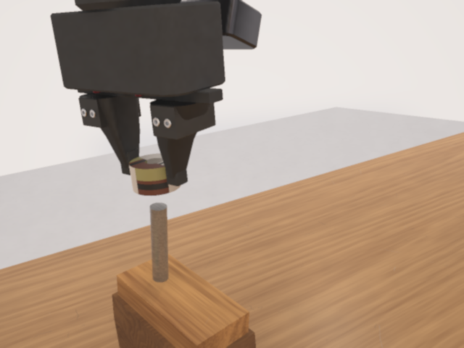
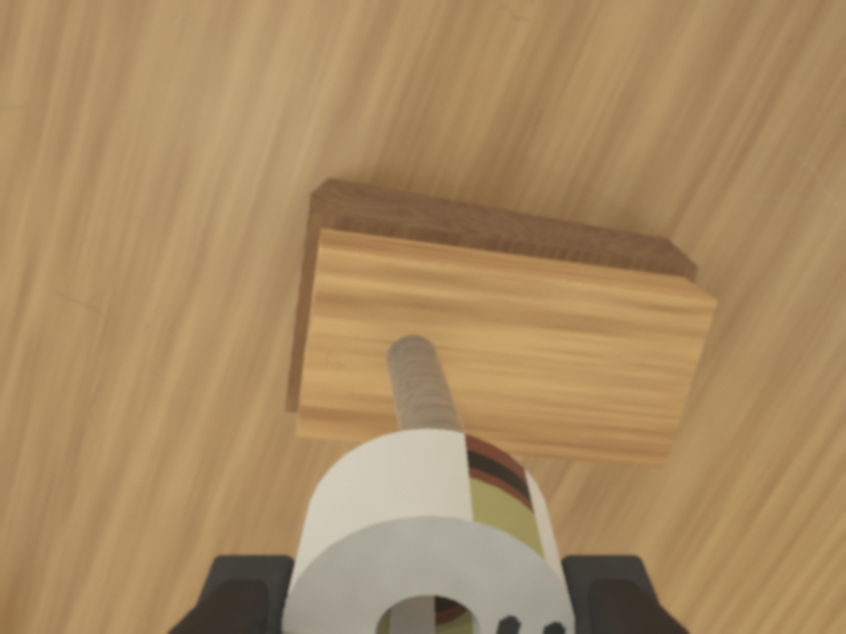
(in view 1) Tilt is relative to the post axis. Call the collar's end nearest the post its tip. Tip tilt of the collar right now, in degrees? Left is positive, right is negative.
-5°

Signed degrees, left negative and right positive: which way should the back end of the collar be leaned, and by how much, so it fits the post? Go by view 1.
+5°

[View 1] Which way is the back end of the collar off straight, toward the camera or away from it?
Away from the camera, by 5°.

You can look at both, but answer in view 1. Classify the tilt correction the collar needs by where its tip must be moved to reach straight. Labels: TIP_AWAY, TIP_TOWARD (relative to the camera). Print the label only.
TIP_AWAY

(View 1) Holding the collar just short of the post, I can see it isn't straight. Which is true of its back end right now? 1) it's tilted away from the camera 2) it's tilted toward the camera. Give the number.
1

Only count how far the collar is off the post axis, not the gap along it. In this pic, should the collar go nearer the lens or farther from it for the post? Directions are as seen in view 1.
Nearer
